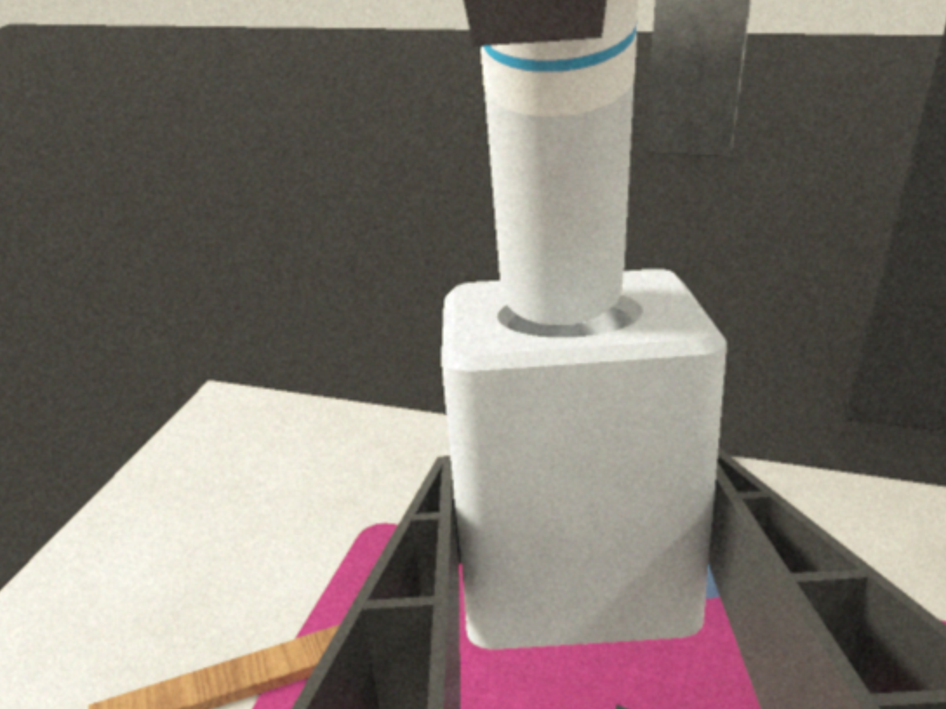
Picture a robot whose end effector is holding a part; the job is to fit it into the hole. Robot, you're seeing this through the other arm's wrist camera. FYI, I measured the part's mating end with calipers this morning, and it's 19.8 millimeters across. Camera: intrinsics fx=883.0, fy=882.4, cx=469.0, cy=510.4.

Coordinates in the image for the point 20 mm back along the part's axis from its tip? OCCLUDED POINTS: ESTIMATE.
[560, 180]

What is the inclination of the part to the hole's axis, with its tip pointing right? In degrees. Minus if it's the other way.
0

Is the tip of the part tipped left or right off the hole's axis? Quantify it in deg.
0°

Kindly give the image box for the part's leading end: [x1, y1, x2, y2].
[508, 256, 616, 325]

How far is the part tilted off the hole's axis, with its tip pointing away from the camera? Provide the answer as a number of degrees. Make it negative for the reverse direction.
21

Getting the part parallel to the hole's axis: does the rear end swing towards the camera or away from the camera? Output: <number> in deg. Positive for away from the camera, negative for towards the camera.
21

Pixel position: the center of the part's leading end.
[562, 290]

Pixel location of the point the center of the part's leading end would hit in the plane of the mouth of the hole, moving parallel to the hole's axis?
[562, 309]

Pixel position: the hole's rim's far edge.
[568, 293]

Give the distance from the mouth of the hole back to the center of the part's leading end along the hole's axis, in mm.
3.4

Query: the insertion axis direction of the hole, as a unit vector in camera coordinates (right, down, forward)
[0.07, 0.85, 0.51]

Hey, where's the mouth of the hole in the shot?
[569, 312]

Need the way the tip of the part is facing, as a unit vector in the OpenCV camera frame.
[0.09, 0.61, 0.79]

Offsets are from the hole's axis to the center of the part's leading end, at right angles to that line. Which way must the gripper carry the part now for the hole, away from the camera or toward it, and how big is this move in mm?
Toward the camera, 1.4 mm.

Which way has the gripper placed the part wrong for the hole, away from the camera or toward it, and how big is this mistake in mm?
Away from the camera, 1.4 mm.

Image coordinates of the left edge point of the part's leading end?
[508, 292]
